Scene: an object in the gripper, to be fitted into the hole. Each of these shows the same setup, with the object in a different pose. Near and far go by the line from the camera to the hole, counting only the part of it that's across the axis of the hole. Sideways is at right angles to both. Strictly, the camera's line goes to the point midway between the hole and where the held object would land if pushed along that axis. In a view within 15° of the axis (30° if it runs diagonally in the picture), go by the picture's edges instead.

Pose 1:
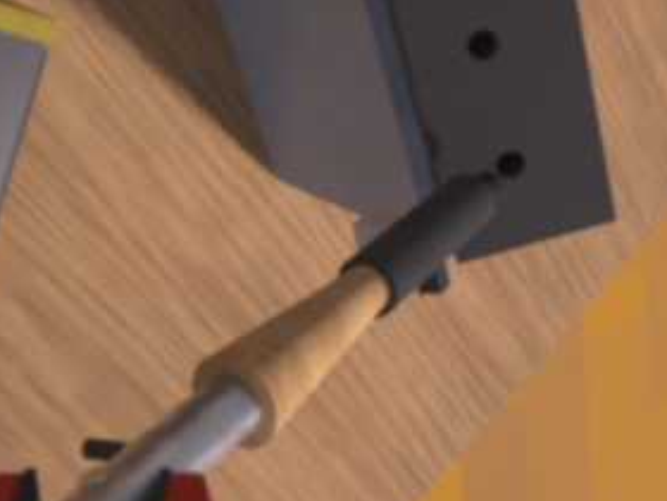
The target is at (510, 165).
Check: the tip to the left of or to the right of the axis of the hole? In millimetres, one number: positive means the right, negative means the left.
-4

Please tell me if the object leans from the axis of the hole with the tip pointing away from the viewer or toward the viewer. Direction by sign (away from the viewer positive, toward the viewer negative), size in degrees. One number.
20

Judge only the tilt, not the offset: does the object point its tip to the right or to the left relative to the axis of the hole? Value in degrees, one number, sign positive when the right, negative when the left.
28

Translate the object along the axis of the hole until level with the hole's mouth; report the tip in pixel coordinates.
(482, 174)

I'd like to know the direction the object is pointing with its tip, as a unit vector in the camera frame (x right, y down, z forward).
[0.51, -0.32, 0.80]

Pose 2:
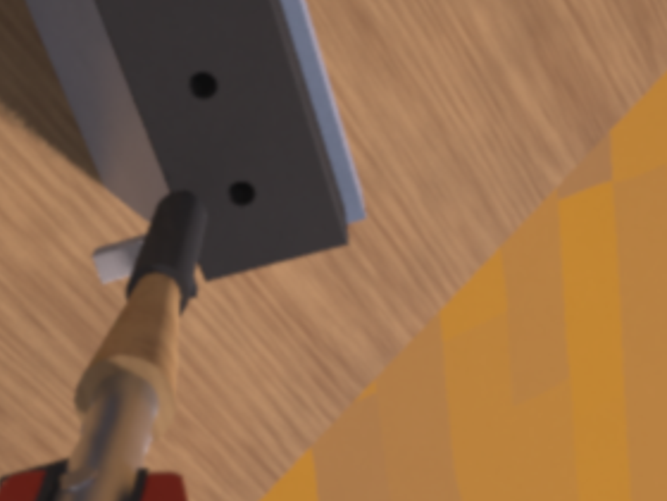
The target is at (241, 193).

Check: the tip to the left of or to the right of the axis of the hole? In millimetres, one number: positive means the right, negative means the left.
-8

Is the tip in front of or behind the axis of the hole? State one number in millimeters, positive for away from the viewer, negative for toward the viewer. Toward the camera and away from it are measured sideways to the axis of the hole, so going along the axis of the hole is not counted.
2

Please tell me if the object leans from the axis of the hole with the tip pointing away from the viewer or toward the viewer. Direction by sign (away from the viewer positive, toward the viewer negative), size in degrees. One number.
9

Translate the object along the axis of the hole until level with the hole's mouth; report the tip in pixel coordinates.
(186, 195)

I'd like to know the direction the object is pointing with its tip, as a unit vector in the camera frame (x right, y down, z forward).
[-0.04, -0.29, 0.96]

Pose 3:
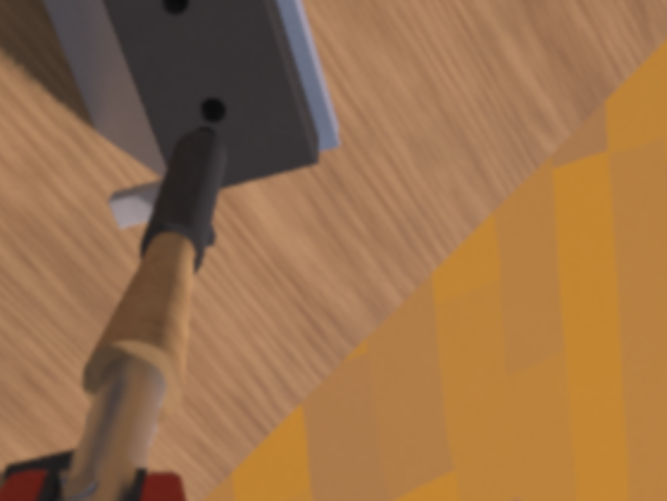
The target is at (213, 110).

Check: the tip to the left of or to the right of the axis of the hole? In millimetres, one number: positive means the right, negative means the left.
0

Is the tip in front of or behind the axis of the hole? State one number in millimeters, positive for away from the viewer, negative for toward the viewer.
0

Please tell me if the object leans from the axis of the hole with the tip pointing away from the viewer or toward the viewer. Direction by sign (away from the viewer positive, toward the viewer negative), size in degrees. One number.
0

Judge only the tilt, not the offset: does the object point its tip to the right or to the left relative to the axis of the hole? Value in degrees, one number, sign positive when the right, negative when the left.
0

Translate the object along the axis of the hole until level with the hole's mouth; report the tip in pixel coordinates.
(213, 110)

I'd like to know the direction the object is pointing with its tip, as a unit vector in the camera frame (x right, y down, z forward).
[0.01, -0.41, 0.91]

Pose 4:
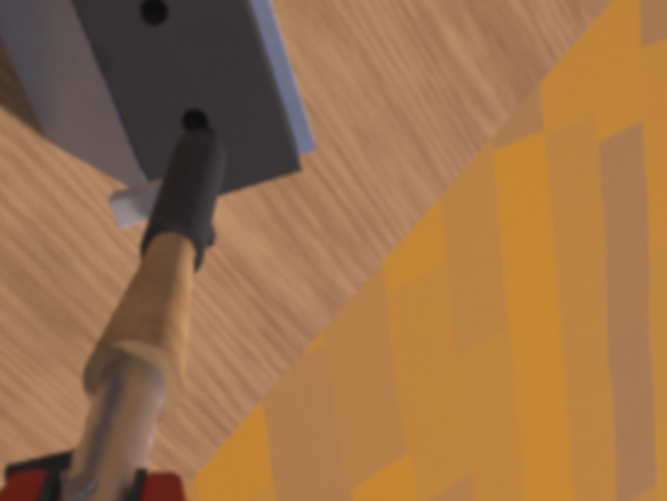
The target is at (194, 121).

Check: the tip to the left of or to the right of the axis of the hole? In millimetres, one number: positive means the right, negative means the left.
1

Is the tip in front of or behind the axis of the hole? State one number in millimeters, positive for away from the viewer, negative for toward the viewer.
0

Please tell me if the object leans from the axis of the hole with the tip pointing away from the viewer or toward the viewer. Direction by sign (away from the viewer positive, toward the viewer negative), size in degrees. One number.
1

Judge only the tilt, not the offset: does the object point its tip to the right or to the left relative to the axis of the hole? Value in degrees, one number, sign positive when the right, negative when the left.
7

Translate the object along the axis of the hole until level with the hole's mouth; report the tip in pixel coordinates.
(204, 119)

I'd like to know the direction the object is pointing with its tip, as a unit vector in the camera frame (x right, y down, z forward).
[0.01, -0.41, 0.91]

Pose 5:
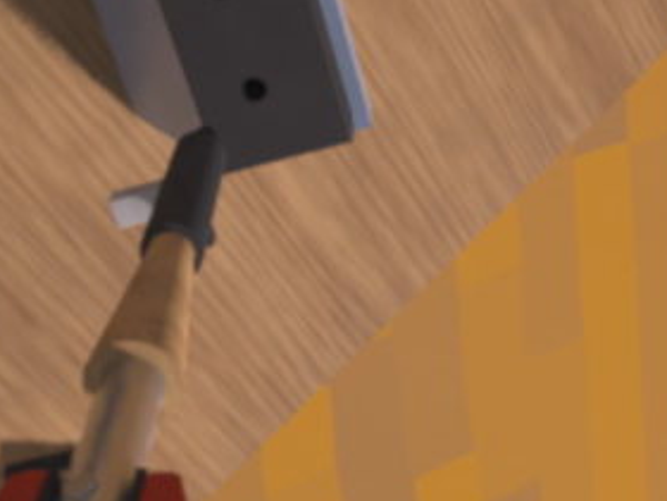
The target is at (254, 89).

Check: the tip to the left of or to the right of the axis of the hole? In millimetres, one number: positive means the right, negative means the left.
-5

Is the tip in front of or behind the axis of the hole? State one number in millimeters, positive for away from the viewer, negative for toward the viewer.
2

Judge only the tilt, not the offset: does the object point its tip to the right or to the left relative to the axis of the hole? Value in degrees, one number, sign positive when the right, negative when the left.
-1

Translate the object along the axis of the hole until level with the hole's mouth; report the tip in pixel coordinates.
(221, 89)

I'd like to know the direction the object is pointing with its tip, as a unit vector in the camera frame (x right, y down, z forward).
[0.01, -0.41, 0.91]

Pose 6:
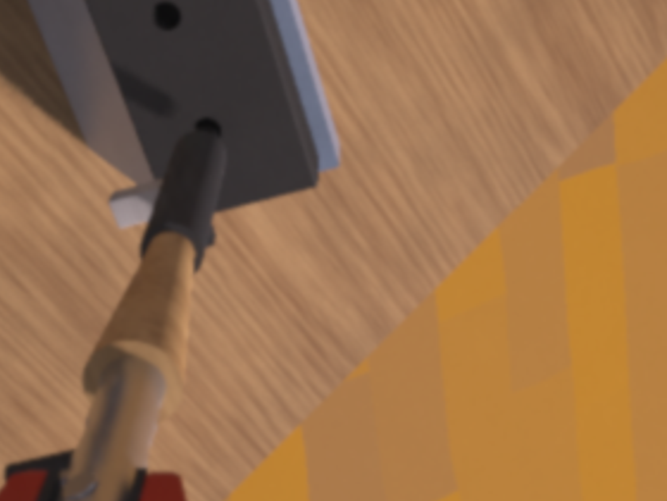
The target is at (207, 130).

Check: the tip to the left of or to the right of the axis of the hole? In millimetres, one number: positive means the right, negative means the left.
0

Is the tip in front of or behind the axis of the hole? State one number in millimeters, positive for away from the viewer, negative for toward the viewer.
0

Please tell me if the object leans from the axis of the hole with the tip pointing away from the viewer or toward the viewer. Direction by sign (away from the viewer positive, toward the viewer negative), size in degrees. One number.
0

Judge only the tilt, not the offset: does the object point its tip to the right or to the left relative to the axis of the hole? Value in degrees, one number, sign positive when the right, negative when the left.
0

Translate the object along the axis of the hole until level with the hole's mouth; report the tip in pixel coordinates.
(207, 130)

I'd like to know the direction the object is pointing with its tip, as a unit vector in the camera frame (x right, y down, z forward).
[0.01, -0.41, 0.91]

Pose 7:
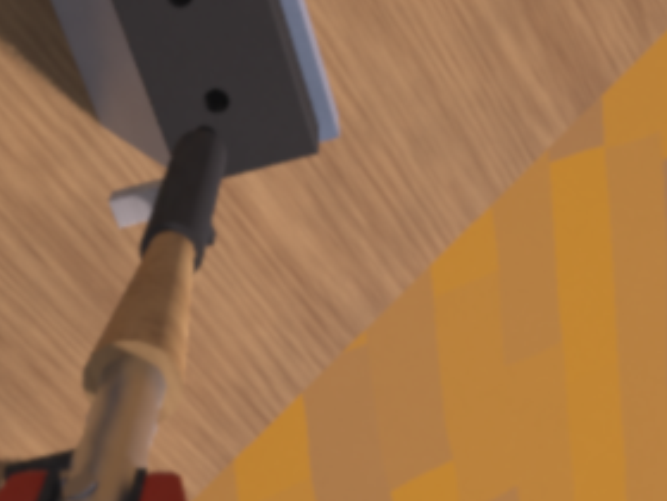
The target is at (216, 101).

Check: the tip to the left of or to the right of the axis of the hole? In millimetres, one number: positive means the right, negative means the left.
0

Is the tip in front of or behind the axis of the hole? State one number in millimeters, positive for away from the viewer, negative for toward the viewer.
0

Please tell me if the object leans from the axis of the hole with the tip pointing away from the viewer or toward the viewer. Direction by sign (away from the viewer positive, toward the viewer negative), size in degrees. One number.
0

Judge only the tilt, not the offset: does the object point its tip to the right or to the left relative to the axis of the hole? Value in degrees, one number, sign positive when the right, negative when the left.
0

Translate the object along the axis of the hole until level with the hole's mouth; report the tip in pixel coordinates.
(216, 99)

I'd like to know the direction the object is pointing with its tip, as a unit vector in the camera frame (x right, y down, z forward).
[0.01, -0.41, 0.91]

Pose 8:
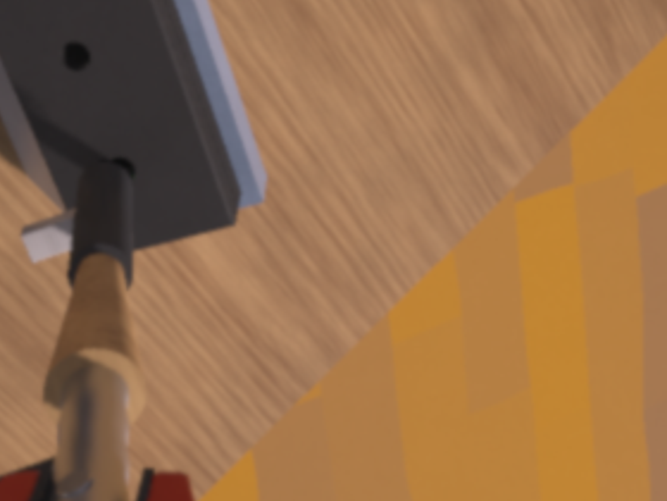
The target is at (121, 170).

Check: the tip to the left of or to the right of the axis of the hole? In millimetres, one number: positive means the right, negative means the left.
-2

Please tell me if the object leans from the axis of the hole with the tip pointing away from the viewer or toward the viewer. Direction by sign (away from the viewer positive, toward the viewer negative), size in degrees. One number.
8

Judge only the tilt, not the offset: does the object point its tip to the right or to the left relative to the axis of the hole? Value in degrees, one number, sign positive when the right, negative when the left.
-8

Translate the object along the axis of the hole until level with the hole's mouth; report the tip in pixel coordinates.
(106, 169)

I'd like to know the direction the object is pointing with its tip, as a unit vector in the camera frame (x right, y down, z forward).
[-0.18, -0.35, 0.92]
